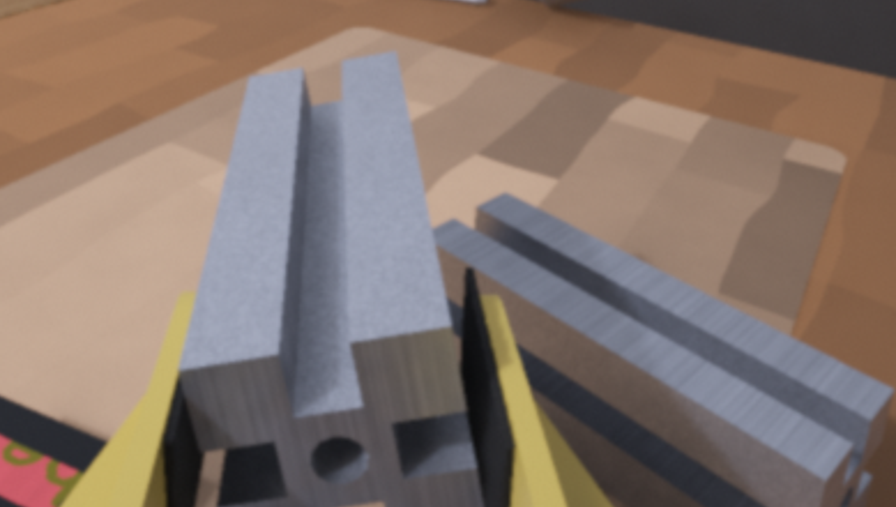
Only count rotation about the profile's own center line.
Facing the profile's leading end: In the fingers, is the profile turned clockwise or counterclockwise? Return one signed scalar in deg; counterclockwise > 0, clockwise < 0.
-11
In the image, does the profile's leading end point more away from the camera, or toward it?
Away
